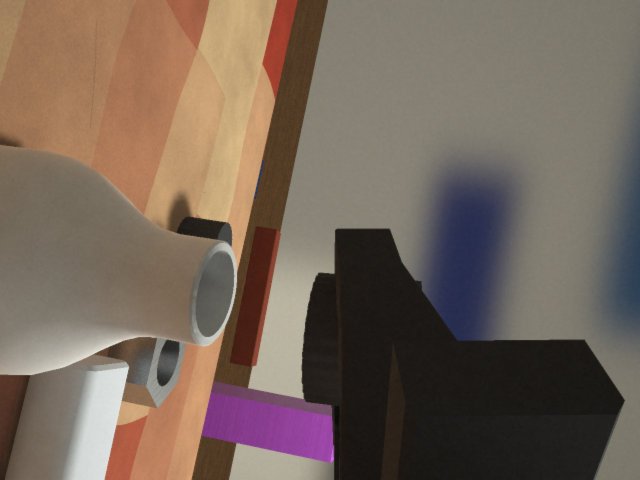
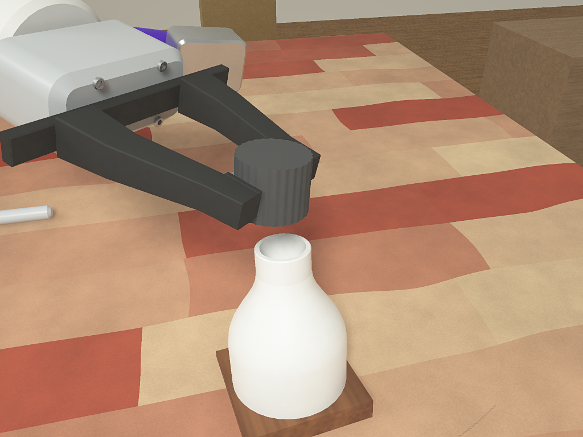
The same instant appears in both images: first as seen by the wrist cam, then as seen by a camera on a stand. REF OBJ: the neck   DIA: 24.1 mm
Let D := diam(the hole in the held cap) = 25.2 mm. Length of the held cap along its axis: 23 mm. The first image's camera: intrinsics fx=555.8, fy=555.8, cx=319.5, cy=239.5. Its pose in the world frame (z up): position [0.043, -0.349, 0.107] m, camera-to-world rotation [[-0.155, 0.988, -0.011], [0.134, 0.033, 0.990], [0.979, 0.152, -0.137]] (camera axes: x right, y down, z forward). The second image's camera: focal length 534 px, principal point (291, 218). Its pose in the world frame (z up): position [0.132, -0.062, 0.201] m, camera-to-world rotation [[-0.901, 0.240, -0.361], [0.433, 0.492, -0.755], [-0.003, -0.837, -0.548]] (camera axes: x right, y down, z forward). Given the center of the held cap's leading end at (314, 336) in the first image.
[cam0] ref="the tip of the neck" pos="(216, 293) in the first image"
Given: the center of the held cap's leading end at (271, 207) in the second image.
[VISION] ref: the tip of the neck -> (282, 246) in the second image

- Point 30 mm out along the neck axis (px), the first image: (345, 316)
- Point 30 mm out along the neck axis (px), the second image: (279, 181)
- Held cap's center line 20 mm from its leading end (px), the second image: (273, 160)
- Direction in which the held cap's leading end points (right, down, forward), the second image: [-0.06, 0.86, 0.51]
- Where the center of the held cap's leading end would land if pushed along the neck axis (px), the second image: (274, 257)
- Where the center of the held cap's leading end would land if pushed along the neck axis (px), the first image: (222, 319)

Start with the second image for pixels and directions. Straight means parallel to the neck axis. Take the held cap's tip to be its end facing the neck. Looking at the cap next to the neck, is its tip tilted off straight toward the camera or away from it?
Its tip is tilted off away from the camera.

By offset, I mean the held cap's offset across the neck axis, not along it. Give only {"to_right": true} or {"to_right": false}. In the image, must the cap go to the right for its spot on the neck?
{"to_right": true}

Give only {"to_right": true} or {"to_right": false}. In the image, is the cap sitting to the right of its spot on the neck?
{"to_right": false}

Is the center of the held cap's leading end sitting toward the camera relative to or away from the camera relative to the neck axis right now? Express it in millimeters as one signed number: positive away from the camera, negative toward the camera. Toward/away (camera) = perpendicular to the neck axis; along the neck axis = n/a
-7.8

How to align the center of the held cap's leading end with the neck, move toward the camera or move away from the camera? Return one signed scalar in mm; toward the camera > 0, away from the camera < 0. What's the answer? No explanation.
-7.8

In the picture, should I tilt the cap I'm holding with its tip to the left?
No
